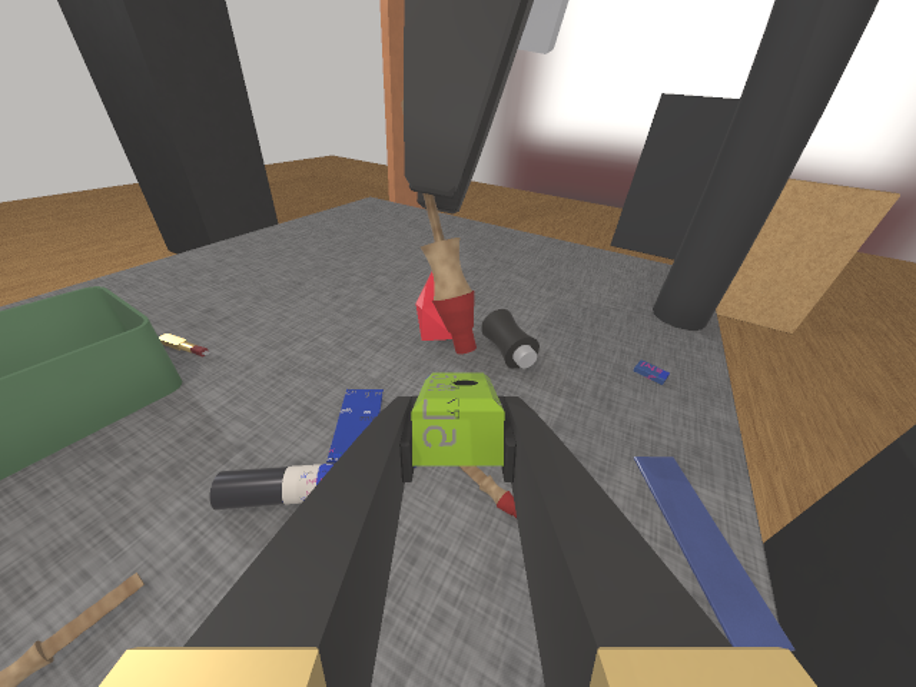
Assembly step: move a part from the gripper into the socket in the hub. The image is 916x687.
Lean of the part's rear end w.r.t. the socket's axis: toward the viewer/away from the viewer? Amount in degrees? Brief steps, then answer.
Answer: If it were straight, the part would be seen about 83° from end-on
It's seen about 75° from end-on
Its rear end leans 83 - 75 = 8° toward the viewer, so its tip points away from the viewer
Final answer: toward, 8°

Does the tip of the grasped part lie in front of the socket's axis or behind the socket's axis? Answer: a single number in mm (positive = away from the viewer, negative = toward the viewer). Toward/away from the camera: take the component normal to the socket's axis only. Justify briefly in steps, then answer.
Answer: Tip at (466, 350), socket at (465, 382)
Gap along the axis ≈ 9.6 mm
Pushed straight in, it lands at (466, 383)
Its miss has a component of 0.2 px toward the viewer
Scale that way ≈ 0.76 px/mm
Offset = 0.2 / 0.76 = 0.3 mm
Final answer: -0.3

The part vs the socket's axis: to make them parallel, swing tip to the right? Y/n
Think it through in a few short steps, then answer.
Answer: Tip at (466, 350)
30 mm back along its center line: (440, 246)
If it were straight, that would be at (466, 244)
The difference has a component of 25.2 px to the left
At about 3.63 px/mm, that's 25.2 / 3.63 = 6.9 mm
Its rear end leans asin(6.9 / 30) = 13° that way, so its tip points to the right
Final answer: no

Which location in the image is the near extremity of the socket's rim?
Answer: (465, 385)

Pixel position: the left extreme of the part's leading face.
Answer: (455, 352)

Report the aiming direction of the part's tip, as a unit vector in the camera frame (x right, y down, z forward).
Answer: [0.23, 0.95, 0.23]

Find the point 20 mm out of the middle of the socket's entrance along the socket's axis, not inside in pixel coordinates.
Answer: (465, 314)

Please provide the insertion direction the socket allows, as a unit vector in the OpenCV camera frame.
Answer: [0.00, 0.99, 0.11]

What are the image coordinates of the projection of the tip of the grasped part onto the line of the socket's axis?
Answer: (465, 350)

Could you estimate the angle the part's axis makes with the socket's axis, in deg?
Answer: 15°
